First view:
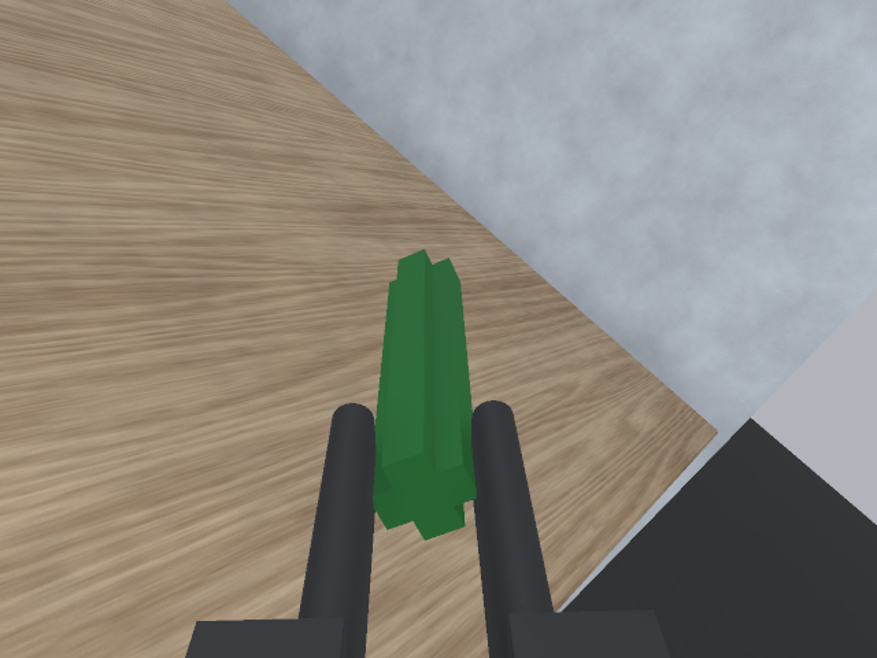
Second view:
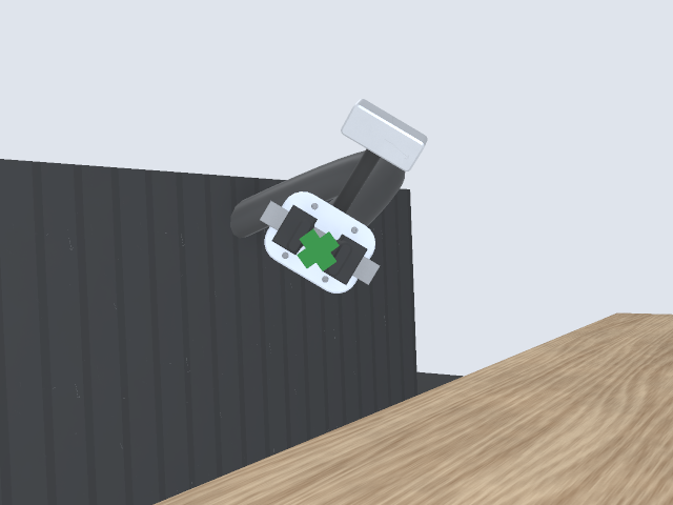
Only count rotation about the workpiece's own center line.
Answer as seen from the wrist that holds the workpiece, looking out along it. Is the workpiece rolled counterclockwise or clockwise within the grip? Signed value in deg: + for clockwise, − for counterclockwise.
-24
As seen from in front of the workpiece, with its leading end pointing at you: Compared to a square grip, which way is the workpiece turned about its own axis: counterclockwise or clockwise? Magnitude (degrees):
24 deg clockwise
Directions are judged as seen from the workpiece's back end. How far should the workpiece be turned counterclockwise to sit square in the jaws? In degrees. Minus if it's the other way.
-24
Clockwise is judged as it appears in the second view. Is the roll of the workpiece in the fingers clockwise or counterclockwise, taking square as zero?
clockwise
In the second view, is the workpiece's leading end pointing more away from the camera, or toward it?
toward
